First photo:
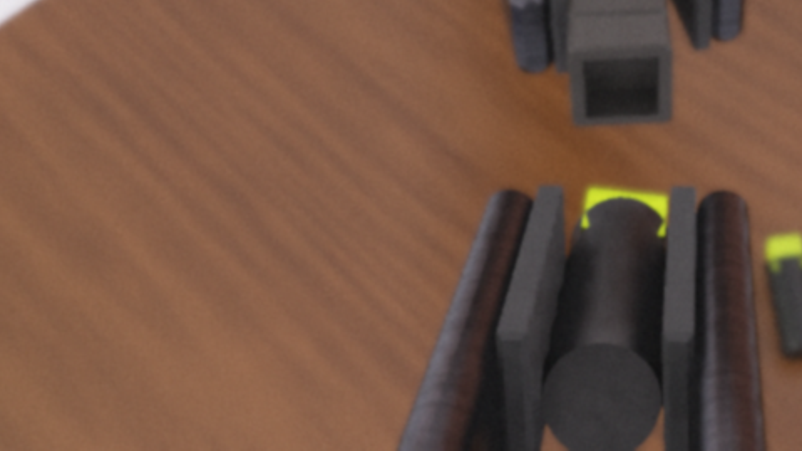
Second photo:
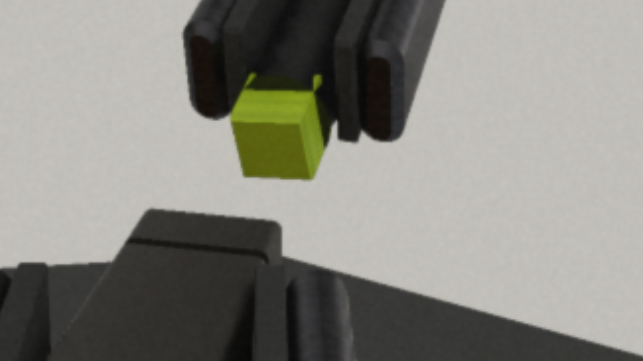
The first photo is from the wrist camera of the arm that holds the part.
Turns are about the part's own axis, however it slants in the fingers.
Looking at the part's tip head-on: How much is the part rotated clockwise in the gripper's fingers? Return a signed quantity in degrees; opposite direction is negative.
-6.9
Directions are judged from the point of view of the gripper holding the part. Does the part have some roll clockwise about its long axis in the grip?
yes
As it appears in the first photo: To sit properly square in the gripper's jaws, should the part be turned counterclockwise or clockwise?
counterclockwise
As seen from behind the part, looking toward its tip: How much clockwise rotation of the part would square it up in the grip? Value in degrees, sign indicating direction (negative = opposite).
-6.9
